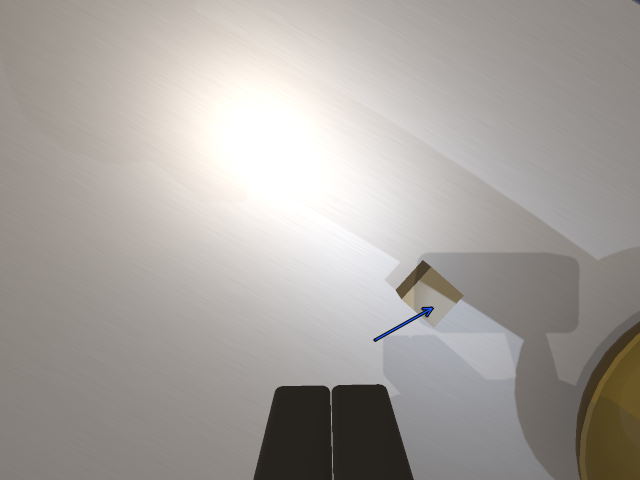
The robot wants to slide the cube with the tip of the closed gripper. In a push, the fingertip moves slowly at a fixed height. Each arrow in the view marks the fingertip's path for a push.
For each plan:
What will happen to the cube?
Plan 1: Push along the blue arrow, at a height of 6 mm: It slides, and turns counterclockwise by about 45° (seen from above).
